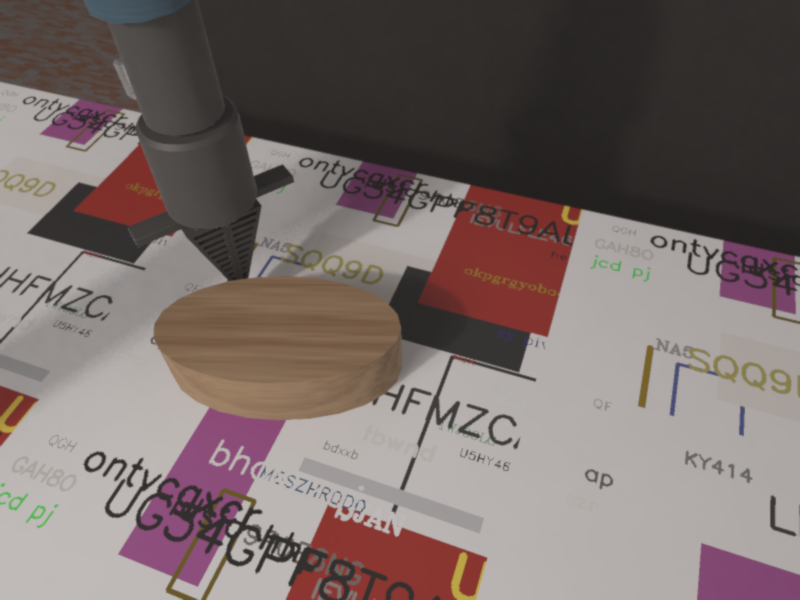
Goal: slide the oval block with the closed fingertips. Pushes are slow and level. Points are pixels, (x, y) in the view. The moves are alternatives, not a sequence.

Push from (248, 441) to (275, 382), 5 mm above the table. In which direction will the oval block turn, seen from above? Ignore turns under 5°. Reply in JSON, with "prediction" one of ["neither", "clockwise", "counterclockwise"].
{"prediction": "neither"}

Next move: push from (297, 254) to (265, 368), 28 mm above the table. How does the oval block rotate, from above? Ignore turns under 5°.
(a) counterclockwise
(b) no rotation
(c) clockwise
a

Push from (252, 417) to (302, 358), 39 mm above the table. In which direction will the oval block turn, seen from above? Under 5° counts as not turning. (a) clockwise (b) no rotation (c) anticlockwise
c

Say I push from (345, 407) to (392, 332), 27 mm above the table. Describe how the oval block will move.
It slides, and turns counterclockwise by about 25° (seen from above).
